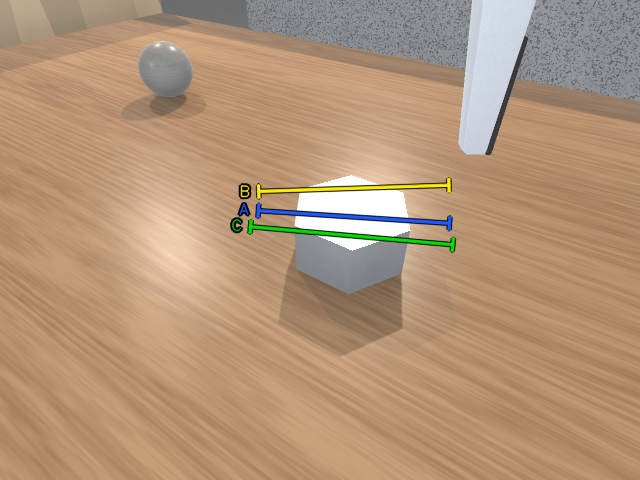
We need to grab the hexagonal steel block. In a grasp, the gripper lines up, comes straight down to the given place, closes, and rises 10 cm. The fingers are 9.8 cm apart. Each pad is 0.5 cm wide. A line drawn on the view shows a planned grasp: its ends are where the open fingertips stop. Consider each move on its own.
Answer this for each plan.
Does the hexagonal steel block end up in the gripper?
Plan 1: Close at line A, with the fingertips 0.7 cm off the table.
No
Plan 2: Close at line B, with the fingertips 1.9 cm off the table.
No
